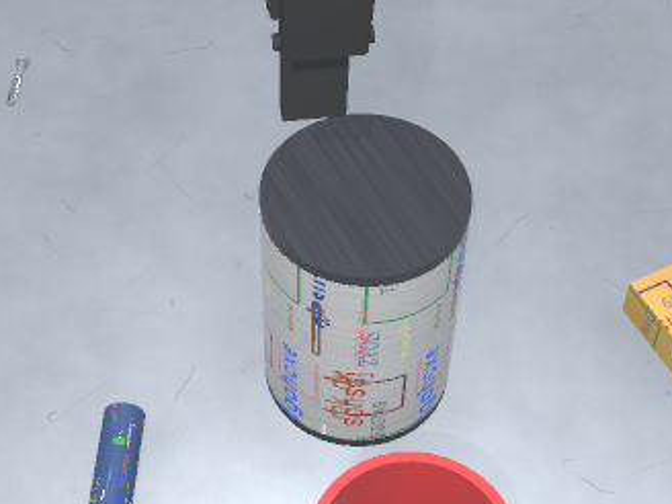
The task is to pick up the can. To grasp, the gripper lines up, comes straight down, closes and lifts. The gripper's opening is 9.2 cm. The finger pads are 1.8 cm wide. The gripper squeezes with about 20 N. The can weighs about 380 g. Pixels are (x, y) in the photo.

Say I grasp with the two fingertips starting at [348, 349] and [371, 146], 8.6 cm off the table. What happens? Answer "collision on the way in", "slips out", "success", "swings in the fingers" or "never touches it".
success
